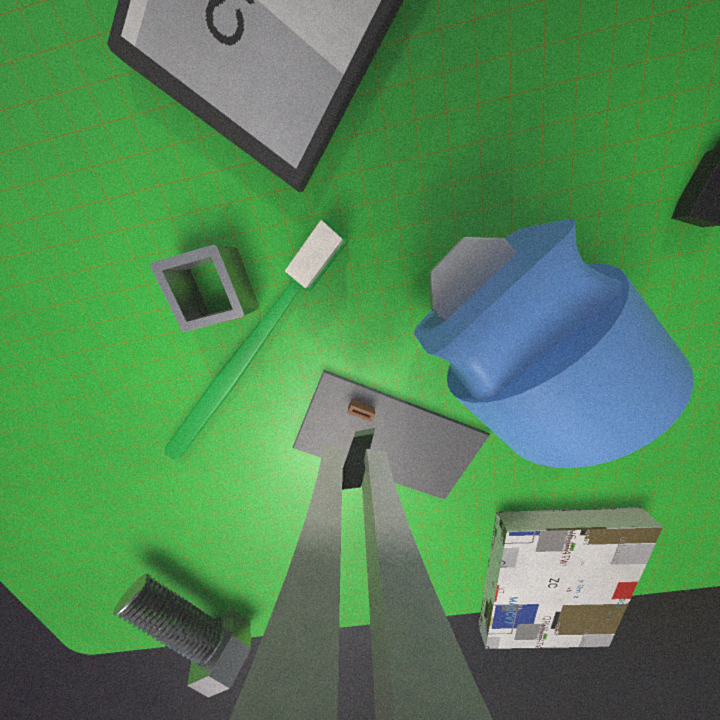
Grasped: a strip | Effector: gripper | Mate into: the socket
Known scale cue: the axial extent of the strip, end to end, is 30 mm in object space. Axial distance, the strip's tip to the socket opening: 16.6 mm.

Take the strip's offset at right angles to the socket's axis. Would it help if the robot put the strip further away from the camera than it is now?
Yes
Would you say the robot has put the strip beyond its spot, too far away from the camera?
No
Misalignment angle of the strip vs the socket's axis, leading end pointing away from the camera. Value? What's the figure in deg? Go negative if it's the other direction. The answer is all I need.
3
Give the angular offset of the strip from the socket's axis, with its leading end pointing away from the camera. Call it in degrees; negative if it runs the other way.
3
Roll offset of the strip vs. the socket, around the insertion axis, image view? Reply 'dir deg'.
ccw 41
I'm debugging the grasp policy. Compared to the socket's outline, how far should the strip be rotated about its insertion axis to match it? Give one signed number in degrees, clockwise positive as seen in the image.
41°
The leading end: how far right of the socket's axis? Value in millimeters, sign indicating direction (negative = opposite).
1.5
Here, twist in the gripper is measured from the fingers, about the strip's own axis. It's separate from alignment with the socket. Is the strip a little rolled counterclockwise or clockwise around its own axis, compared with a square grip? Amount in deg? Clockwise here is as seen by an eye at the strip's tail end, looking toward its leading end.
Counterclockwise, 26 deg
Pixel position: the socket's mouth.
(361, 413)
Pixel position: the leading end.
(365, 430)
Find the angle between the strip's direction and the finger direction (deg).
13 deg
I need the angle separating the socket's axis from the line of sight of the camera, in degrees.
31 deg
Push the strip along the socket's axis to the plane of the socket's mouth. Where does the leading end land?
(364, 407)
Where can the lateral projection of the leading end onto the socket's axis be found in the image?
(361, 436)
